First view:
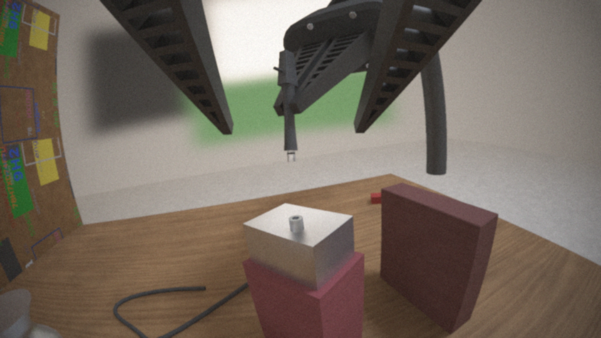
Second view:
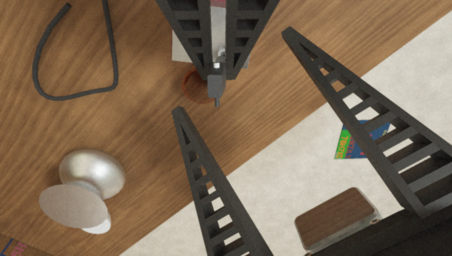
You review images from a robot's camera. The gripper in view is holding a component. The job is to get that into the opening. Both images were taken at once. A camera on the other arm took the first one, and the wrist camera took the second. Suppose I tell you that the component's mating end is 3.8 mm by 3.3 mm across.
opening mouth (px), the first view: [295, 217]
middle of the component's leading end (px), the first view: [291, 161]
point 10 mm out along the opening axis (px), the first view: [292, 198]
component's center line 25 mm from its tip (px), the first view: [289, 108]
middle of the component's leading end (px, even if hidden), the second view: [221, 62]
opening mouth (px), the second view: [223, 54]
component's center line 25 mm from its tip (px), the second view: [219, 70]
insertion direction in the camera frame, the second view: [-0.01, -0.54, 0.84]
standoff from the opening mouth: 0.0265 m
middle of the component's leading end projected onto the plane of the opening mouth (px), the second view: [221, 46]
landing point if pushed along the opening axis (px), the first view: [298, 213]
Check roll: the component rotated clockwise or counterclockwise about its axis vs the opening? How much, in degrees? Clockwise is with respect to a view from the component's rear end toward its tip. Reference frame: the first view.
Unclear from this view: probably between 0° and 38° counterclockwise. I'd look again from closer, or from another side.
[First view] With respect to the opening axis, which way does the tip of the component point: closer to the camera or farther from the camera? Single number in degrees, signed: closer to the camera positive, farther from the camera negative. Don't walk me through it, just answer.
11
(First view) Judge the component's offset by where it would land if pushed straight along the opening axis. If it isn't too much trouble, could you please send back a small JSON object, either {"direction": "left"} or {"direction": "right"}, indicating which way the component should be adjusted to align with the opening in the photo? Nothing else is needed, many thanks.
{"direction": "left"}
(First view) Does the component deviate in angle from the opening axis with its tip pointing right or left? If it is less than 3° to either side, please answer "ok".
left
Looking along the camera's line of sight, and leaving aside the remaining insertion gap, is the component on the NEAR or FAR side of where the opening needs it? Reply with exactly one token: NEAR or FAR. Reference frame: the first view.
FAR
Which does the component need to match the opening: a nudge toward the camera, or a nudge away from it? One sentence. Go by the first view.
It needs a nudge toward the camera.
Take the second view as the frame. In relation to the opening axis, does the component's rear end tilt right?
no
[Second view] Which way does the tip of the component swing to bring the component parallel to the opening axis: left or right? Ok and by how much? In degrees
2° left
